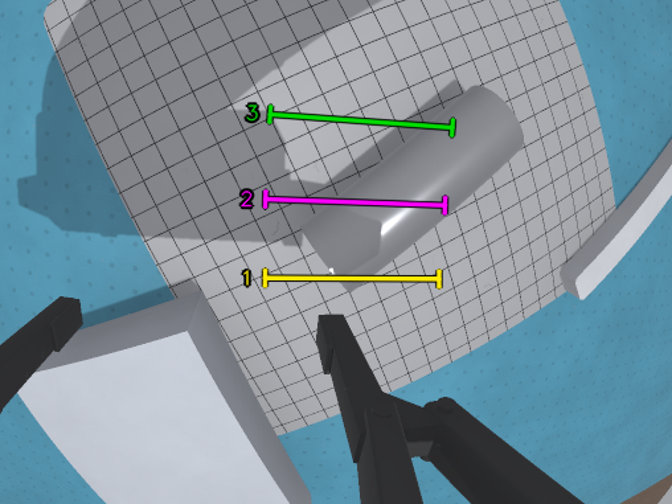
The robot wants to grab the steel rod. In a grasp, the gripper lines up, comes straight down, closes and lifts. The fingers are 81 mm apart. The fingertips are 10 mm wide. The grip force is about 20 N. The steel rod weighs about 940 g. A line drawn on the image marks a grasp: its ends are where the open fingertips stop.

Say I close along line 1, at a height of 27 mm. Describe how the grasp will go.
It slips out as the fingers close.
